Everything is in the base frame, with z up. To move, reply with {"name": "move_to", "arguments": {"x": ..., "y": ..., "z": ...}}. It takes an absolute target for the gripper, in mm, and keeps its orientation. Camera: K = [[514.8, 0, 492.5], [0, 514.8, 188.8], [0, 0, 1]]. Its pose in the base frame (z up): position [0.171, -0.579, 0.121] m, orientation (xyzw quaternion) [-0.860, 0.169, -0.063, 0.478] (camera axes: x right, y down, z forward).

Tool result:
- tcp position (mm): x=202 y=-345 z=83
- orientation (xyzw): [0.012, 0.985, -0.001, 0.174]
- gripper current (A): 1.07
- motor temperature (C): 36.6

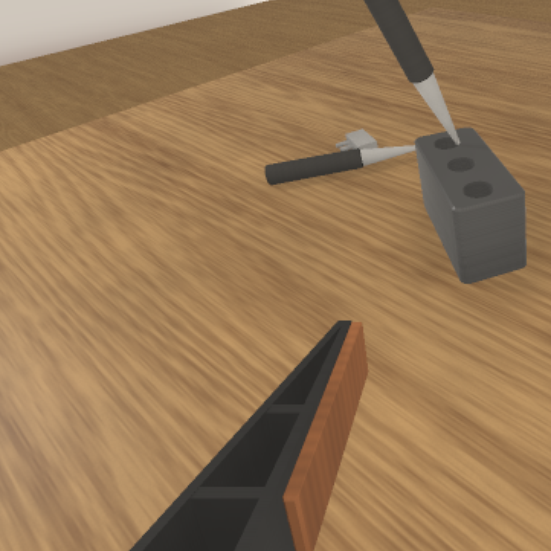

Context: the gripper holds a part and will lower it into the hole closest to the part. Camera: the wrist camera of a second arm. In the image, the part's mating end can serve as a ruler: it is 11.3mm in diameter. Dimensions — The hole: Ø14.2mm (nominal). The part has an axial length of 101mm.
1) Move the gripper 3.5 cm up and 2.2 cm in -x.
{"name": "move_to", "arguments": {"x": 180, "y": -345, "z": 118}}
